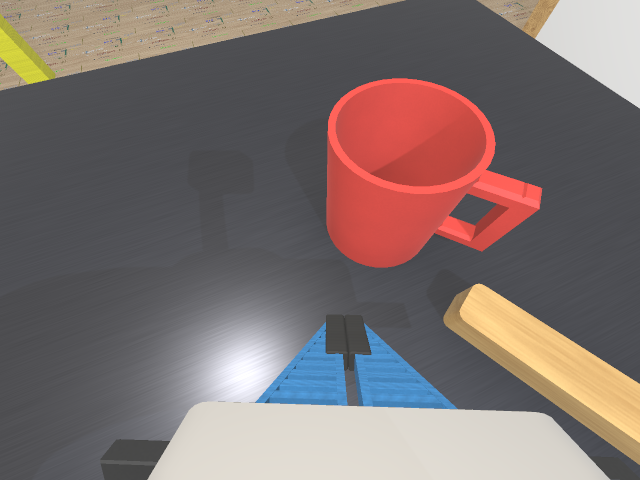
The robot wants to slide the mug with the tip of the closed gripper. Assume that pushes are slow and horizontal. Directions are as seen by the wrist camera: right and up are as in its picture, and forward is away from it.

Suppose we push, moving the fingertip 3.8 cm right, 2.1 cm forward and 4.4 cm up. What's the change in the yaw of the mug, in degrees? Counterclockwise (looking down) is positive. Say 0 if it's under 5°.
11

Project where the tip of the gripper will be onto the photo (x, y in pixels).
[402, 239]

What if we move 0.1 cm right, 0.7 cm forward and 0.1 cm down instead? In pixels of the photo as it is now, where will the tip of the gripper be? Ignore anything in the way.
[343, 319]

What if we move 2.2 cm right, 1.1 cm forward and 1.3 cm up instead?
[380, 292]
